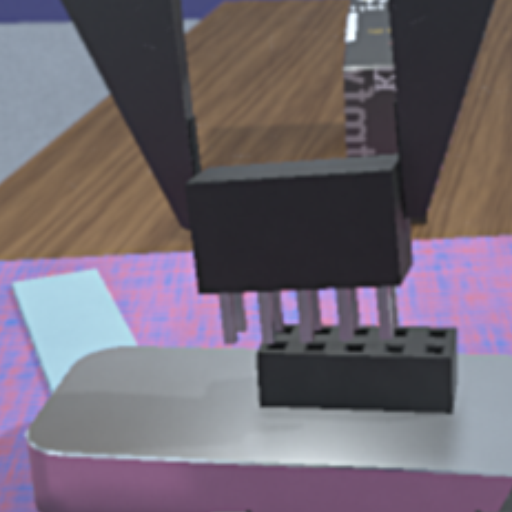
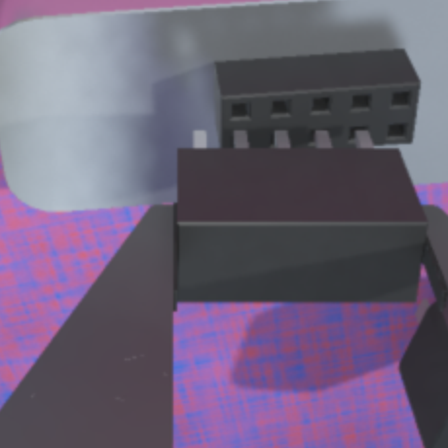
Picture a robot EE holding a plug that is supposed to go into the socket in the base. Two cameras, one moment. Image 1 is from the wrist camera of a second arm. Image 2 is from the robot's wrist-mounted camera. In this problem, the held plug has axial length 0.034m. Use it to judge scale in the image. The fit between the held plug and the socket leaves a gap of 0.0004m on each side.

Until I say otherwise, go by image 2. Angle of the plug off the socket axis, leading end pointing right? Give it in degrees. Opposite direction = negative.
+1.9
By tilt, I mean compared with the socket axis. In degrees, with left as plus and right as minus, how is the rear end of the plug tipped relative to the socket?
+1.9°
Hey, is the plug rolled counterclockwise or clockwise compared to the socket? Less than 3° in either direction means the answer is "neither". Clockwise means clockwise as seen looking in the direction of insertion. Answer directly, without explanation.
neither
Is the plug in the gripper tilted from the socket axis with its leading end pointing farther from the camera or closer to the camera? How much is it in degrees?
8.1° farther
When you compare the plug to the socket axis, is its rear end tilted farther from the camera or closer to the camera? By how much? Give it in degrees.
8.1° closer
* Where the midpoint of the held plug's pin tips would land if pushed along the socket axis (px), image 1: (312, 348)
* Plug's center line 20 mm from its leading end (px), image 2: (290, 213)
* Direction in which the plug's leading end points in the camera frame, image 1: [0.12, 0.96, 0.24]
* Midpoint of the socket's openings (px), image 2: (319, 121)
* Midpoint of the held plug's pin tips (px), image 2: (279, 152)
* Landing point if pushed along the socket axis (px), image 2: (277, 143)
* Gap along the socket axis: 3.1 mm
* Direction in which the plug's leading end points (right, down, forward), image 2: [0.00, -0.45, 0.89]
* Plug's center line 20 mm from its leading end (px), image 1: (302, 238)
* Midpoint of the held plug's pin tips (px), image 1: (311, 334)
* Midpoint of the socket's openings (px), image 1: (357, 339)
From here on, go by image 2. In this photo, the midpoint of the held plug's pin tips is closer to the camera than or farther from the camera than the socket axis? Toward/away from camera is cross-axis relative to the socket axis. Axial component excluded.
Farther
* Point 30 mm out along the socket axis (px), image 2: (354, 228)
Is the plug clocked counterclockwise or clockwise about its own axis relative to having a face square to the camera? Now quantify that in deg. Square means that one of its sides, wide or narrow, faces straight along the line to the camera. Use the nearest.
11.6° clockwise
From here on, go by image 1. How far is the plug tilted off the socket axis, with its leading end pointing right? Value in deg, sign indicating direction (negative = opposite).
+2.7
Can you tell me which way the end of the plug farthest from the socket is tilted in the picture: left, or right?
Left
